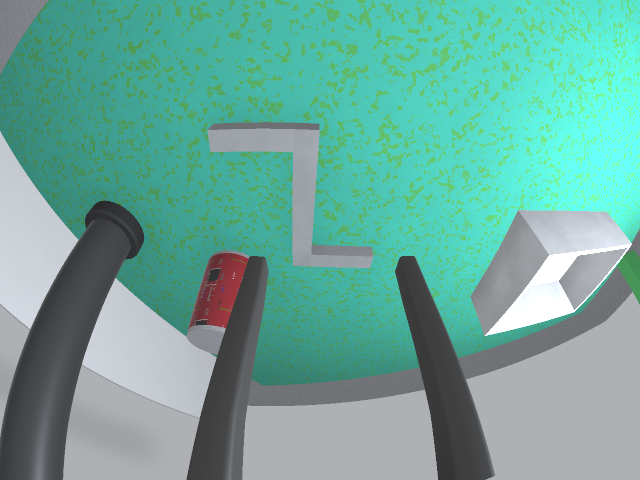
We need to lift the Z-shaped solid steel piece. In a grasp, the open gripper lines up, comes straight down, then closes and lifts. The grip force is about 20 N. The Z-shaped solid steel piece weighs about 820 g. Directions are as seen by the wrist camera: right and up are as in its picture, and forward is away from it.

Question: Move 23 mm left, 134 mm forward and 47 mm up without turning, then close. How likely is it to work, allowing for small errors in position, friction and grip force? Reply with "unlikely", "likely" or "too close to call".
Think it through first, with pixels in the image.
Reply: Open fingertips: [270, 206] and [336, 206]
Their height above the table: 7 mm
Way in: clear.
The fingers overlap it by 9 mm from their tips.
Width at the pads: 21 mm
Once gripped, the pads press on it head-on.
Weight: about 820 g
Center of mass: [303, 205], 2 mm horizontally from the middle of where it's gripped
The pads can hold that.
Answer: likely

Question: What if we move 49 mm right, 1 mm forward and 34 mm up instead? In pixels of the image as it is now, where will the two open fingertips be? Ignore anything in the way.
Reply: [364, 199] and [475, 204]

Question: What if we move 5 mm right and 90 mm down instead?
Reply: [282, 414] and [394, 410]

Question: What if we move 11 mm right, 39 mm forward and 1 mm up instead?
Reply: [295, 258] and [395, 258]

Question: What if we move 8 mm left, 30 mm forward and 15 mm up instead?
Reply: [264, 236] and [371, 236]
